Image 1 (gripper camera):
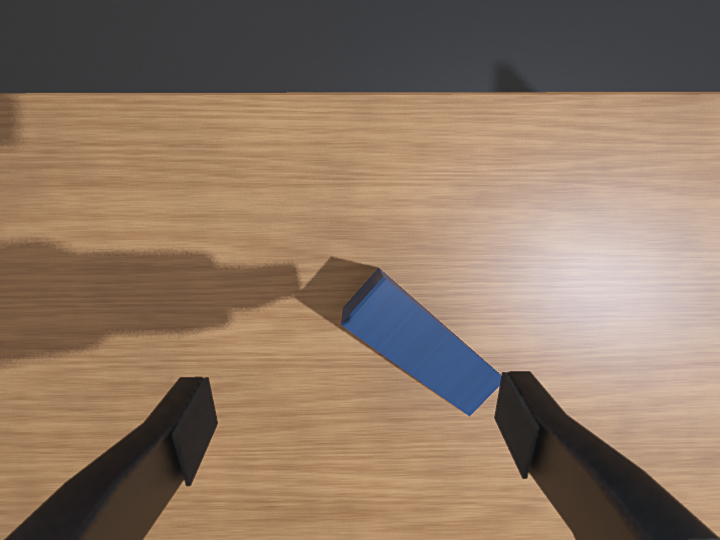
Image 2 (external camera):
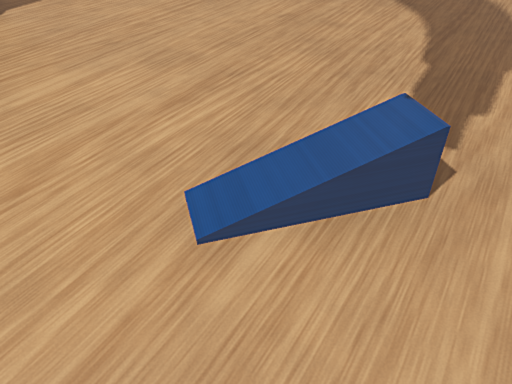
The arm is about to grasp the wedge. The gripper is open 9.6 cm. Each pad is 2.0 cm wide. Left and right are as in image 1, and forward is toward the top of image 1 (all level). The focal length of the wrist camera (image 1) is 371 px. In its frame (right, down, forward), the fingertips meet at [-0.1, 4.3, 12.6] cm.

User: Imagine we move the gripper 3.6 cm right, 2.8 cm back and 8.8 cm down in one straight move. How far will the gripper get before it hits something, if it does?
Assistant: All the way

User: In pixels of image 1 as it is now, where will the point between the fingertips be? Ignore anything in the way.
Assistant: [417, 370]

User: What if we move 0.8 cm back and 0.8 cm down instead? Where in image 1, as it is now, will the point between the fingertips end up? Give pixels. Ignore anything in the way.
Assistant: [356, 407]

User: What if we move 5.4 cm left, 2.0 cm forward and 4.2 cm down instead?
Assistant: [234, 309]
